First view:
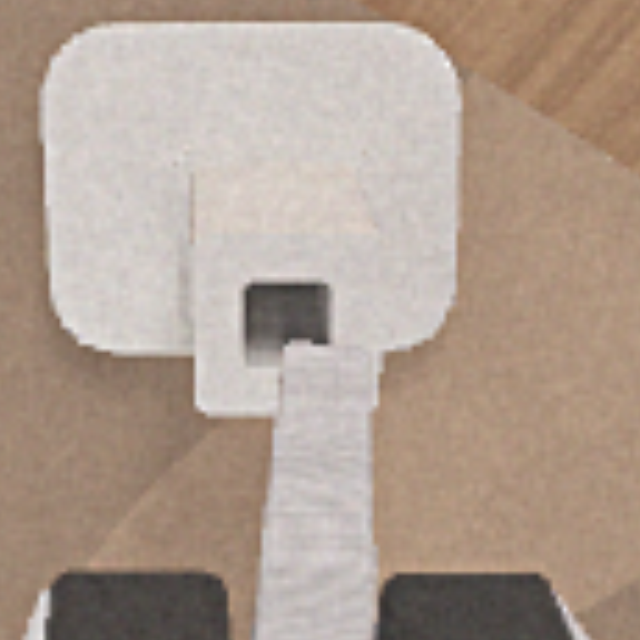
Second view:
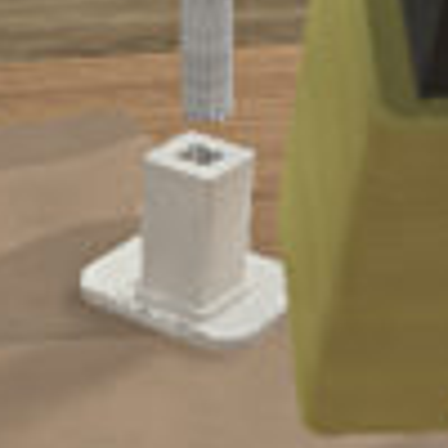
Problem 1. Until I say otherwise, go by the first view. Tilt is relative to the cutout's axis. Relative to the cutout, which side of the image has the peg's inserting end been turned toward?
Right
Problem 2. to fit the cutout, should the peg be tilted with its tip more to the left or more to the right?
left
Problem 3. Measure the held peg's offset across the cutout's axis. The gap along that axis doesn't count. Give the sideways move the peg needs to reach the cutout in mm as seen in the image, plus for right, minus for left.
-2.6 mm
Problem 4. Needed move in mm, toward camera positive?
2.9 mm
